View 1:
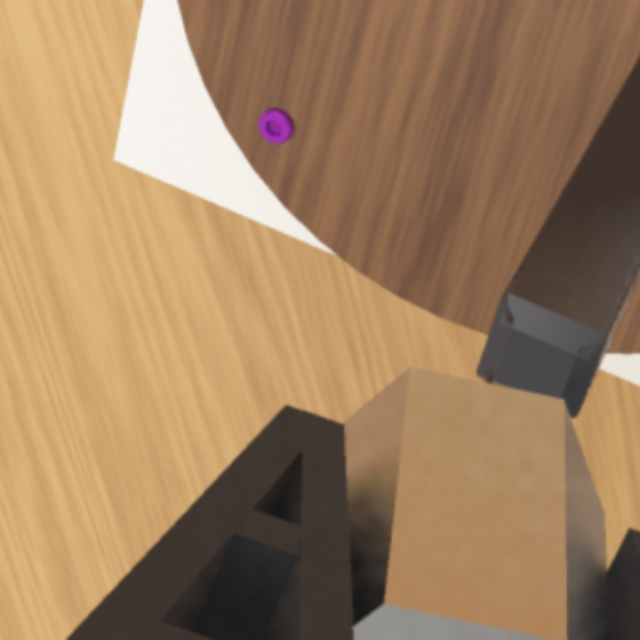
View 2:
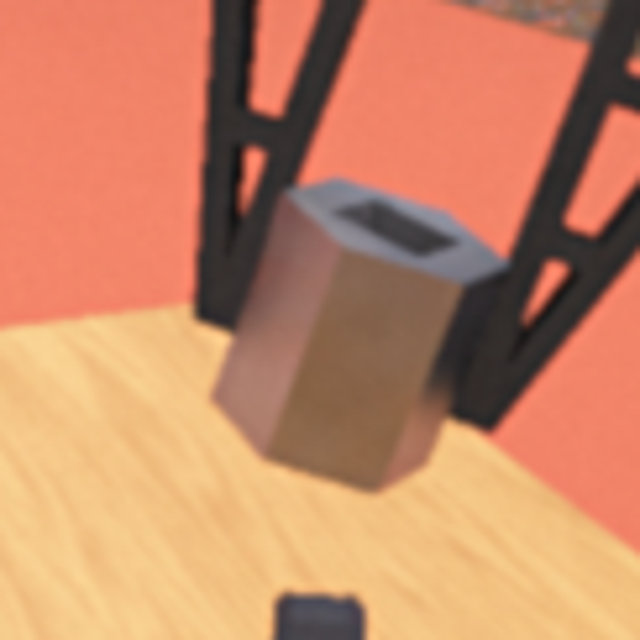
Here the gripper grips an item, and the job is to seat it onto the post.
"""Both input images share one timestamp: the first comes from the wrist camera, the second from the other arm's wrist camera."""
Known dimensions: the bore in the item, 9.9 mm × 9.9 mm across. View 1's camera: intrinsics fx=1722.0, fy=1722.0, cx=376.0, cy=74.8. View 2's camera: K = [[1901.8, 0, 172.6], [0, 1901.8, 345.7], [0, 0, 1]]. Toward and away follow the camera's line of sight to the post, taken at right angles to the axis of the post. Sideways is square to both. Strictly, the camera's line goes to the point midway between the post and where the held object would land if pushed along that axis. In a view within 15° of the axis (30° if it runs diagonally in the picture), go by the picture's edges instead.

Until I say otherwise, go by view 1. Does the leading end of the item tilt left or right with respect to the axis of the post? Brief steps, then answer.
Leading end at [457, 479]
10 mm back along its center line: [450, 579]
If it were straight, that would be at [412, 565]
The difference has a component of 40.7 px right
At about 14.58 px/mm, that's 40.7 / 14.58 = 2.8 mm
Its rear end leans asin(2.8 / 10) = 16° that way, so its leading end points left
So: left
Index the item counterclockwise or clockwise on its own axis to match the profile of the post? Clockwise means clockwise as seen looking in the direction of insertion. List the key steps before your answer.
Across its leading end, its midline runs from [358, 406] to [551, 549]
Matched to the post, that would run from [329, 449] to [584, 509]
So it's rolled about 28° clockwise
So: counterclockwise
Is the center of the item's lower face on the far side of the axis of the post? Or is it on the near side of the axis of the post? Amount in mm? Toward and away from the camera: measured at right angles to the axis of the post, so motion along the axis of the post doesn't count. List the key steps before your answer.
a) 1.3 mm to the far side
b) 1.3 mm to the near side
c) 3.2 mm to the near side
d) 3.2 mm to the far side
View 1: leading end at [457, 479], post at [534, 368]
View 2: leading end at [317, 434], post at [320, 607]
Let g be the gap along the axis, d the offset away from view 1's camera, and s the offset to the right in view 1
s ≈ -1.4 mm
In view 1 it looks 10.0 mm out along the axis: 0.6 g + 0.8 d + 0.01 s = 10.0
In view 2 it looks 16.7 mm out along the axis: 0.87 g - 0.5 d - 0.04 s = 16.7
Solving: g = 18.4 mm, d = -1.3 mm
So: b
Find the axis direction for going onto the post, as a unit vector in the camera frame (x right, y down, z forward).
[0.35, -0.40, 0.85]
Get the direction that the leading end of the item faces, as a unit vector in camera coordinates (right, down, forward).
[0.09, -0.49, 0.87]
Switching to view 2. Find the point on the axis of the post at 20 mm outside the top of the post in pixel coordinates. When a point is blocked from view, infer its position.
[331, 427]
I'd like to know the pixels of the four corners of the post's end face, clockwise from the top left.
[282, 586], [359, 591], [359, 630], [280, 625]
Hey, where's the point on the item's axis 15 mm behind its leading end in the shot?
[370, 299]
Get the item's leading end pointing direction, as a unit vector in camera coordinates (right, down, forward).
[-0.30, 0.87, 0.39]
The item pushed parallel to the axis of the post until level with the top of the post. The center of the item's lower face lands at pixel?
[308, 599]
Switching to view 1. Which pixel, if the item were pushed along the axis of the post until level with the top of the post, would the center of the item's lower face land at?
[525, 347]
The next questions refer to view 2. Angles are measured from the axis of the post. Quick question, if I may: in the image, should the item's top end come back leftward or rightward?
It should come back 16° leftward.
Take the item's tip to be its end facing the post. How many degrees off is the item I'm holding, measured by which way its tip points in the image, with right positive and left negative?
-16°
